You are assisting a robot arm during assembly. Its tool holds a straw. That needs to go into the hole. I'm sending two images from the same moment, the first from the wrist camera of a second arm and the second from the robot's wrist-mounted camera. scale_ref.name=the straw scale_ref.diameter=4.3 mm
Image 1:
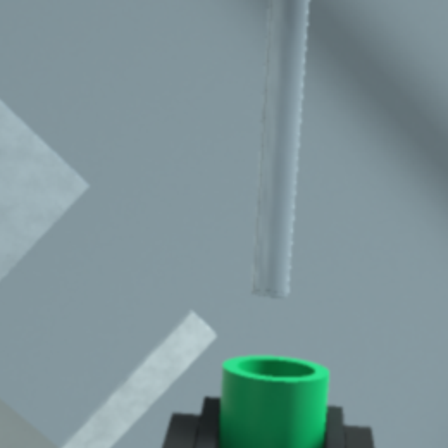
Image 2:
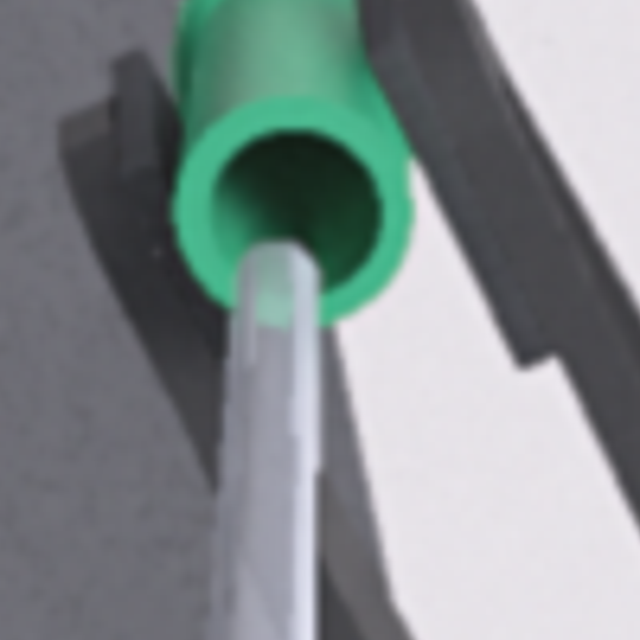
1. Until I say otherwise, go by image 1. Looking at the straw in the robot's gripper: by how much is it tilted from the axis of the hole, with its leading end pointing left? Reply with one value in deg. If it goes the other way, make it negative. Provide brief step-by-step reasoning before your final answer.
Leading end at [269, 293]
20 mm back along its center line: [281, 113]
If it were straight, that would be at [281, 113]
The difference has a component of 0.4 px right
At about 9.09 px/mm, that's 0.4 / 9.09 = 0.0 mm
Its back end leans asin(0.0 / 20) = 0° that way
Final answer: 0

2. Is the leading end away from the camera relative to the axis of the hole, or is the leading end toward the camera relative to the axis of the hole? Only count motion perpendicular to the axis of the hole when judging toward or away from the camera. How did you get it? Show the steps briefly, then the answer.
Image 1: leading end at [269, 293], hole at [276, 368]
Image 2: leading end at [276, 282], hole at [296, 213]
Let g be the gap along the axis, d the offset away from image 1's camera, and s the offset to the right in image 1
s ≈ -1.4 mm
In image 1 it looks 8.5 mm out along the axis: 0.97 g + 0.23 d = 8.5
In image 2 it looks 3.6 mm out along the axis: 0.27 g - 0.85 d - 0.45 s = 3.6
Solving: g = 8.9 mm, d = -0.7 mm
Final answer: toward
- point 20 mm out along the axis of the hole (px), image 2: [292, 324]
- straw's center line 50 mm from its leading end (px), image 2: [261, 630]
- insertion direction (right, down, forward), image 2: [-0.09, -0.46, 0.88]
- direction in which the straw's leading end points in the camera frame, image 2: [-0.09, -0.46, 0.88]
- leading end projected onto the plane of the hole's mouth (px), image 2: [278, 234]
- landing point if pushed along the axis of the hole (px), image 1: [264, 368]
